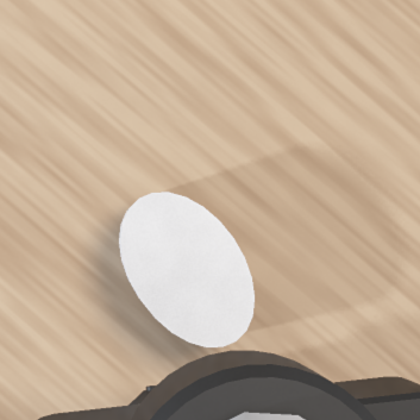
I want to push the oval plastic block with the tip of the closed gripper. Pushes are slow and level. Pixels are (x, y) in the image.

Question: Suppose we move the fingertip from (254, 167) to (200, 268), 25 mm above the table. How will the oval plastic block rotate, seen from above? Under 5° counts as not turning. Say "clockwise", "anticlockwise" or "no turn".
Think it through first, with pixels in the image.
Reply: In the image, it goes mostly down.
The center of mass is at (184, 268).
The push's line passes right of the center of mass.
Pushing down, right of the center of mass, turns it clockwise.
Answer: clockwise
